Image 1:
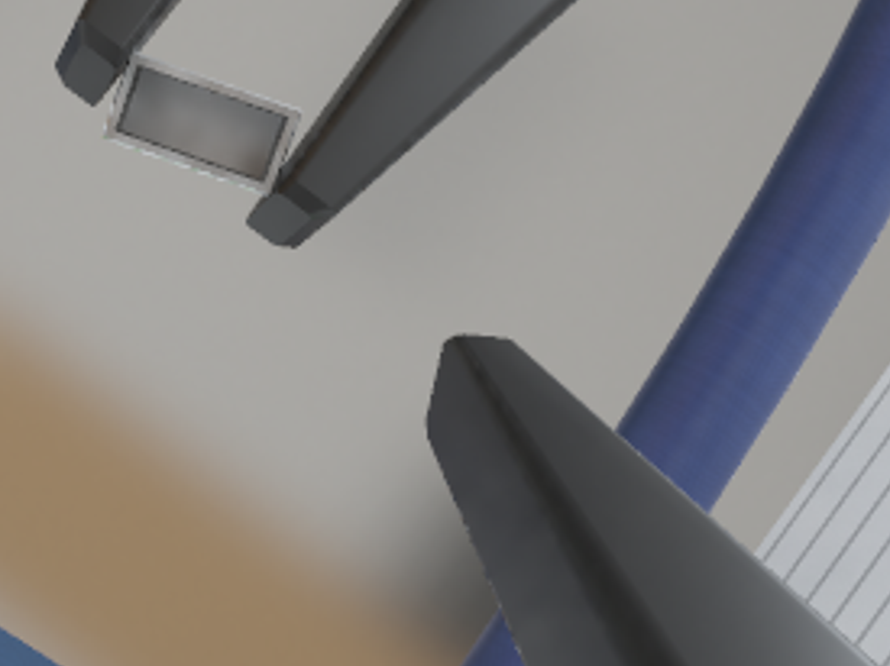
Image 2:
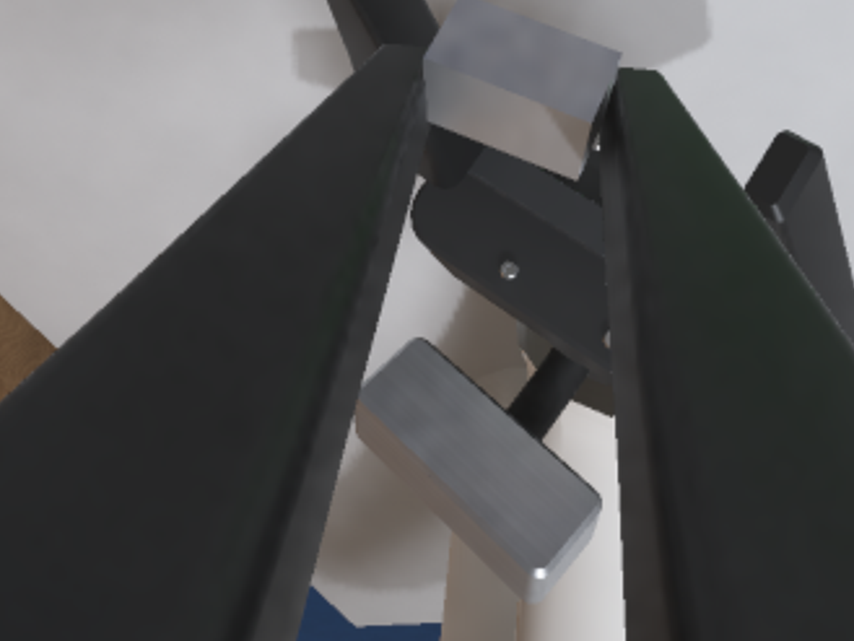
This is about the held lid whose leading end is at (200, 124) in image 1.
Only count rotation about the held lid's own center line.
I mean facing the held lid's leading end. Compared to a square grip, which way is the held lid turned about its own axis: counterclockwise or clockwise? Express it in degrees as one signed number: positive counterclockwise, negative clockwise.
17.8
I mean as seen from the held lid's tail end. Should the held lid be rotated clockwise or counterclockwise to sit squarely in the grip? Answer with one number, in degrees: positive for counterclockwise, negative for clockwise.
17.8
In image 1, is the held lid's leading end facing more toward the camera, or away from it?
toward
